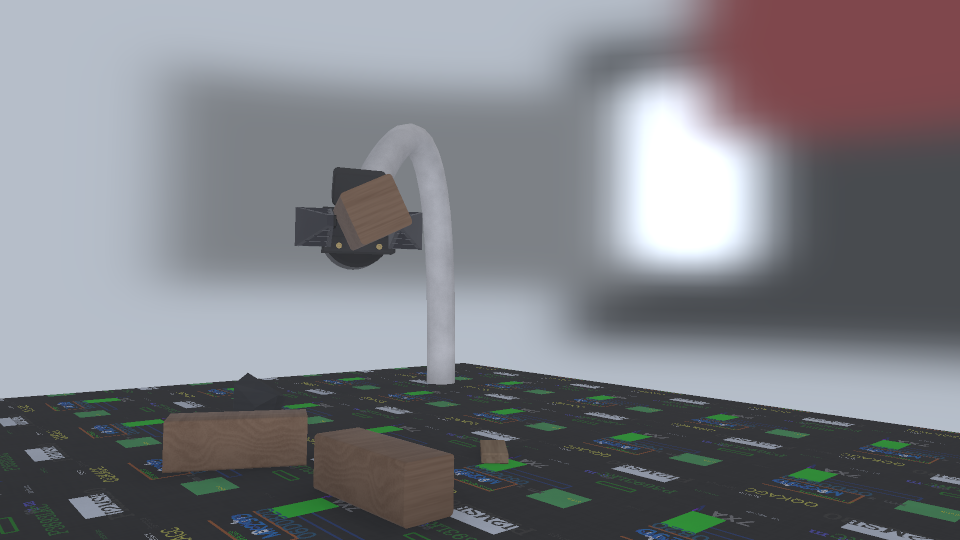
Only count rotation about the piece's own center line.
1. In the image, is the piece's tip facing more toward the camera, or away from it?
Toward
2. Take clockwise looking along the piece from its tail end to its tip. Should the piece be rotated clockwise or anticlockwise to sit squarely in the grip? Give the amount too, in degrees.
Anticlockwise, 26 degrees
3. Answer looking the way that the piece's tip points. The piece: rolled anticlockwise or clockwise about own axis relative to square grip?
Clockwise
